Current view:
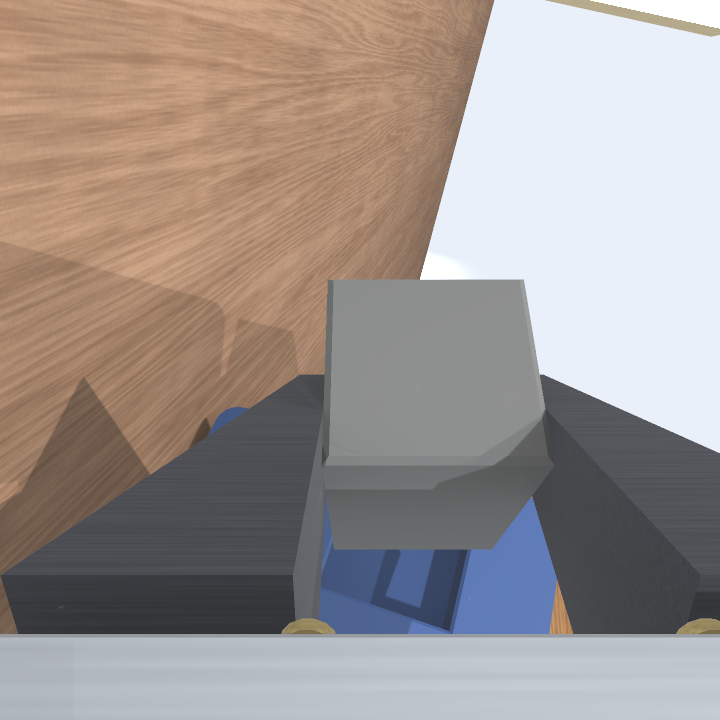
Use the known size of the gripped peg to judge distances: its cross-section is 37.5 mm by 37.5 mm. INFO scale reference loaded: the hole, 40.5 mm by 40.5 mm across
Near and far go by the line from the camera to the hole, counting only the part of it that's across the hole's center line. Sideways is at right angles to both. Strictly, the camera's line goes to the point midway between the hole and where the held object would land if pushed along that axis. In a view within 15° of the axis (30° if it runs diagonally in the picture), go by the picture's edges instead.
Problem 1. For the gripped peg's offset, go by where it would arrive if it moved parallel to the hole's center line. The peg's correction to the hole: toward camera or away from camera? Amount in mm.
Toward camera, 4 mm.

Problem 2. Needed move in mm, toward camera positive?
4 mm

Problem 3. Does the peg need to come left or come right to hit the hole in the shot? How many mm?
Right, 4 mm

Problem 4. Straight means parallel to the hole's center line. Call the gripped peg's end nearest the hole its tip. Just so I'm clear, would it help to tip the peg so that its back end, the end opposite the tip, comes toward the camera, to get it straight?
No

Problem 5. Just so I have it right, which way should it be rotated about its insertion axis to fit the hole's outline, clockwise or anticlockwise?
Clockwise

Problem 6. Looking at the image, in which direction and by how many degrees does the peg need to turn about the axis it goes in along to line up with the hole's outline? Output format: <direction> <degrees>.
clockwise 17.7

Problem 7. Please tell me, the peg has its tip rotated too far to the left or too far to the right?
Too far to the right.

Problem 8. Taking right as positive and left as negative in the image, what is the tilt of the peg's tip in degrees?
2.3°
